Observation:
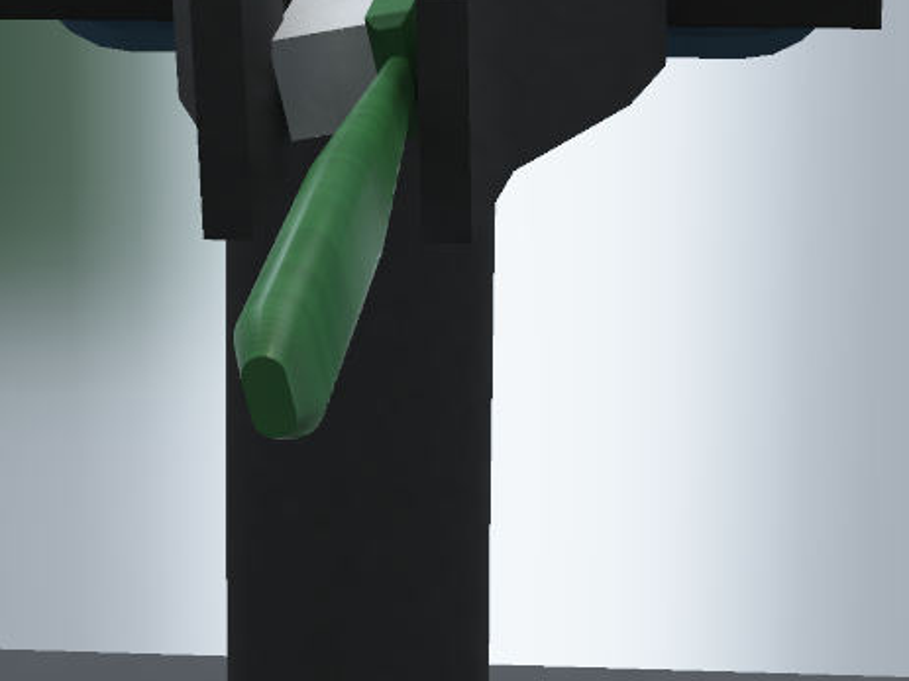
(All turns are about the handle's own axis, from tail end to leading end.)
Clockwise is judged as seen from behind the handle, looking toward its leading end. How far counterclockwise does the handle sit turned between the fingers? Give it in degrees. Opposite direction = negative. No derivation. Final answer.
-11

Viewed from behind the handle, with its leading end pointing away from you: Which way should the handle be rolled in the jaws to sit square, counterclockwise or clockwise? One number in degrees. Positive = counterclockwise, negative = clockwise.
11

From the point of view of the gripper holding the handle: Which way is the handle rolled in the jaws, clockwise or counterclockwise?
Clockwise

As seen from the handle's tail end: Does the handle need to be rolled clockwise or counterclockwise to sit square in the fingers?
Counterclockwise
